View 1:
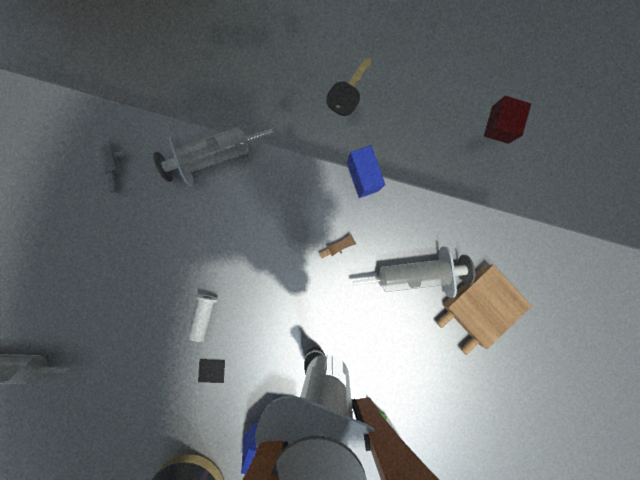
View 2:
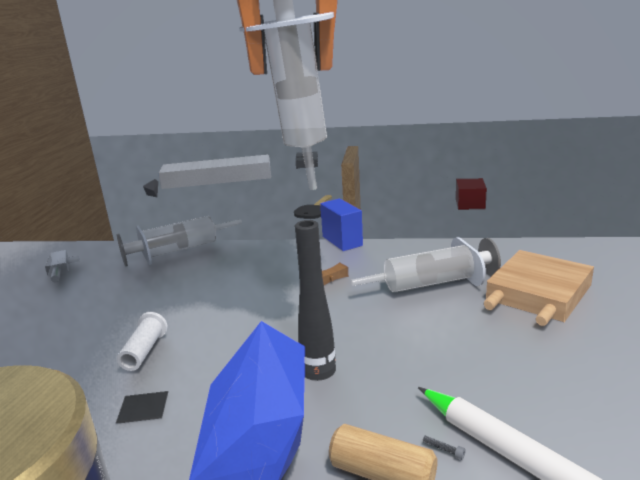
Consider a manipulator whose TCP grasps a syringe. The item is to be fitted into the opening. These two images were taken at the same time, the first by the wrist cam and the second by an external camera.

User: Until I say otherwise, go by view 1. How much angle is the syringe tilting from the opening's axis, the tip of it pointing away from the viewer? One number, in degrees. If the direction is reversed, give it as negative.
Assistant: -0.5
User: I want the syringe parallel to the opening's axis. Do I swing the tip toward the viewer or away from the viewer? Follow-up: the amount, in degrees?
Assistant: Away, 0.5°
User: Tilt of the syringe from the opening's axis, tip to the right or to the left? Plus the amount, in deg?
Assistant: Right, 4.8°
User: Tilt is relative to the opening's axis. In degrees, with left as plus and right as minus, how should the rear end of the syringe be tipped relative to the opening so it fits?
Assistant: -4.8°
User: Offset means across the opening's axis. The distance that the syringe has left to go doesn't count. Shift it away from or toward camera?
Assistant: Away
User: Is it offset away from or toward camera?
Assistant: Toward
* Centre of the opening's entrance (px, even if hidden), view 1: [316, 405]
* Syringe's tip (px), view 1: [329, 357]
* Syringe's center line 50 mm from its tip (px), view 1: [325, 405]
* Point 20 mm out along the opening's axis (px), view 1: [316, 425]
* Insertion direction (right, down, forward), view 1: [-0.02, 0.04, 1.00]
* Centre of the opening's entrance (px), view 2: [306, 224]
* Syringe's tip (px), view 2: [313, 188]
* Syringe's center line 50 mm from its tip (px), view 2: [295, 81]
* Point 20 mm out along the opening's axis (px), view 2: [302, 179]
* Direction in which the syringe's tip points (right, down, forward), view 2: [0.15, 0.89, 0.42]
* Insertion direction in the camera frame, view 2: [0.07, 0.91, 0.40]
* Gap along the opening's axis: 6.3 mm
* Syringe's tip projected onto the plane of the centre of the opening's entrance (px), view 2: [314, 201]
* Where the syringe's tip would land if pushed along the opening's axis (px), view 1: [328, 353]
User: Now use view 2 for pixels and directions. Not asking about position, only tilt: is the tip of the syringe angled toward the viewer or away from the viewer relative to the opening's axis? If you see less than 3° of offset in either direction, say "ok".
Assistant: ok
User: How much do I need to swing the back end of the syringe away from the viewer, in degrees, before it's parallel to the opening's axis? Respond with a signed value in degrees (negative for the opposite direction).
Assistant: 1.4
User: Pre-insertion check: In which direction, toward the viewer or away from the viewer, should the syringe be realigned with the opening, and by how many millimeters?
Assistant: Toward the viewer, 28.5 mm
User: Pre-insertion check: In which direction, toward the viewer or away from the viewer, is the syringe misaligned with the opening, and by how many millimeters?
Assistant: Away from the viewer, 28.5 mm
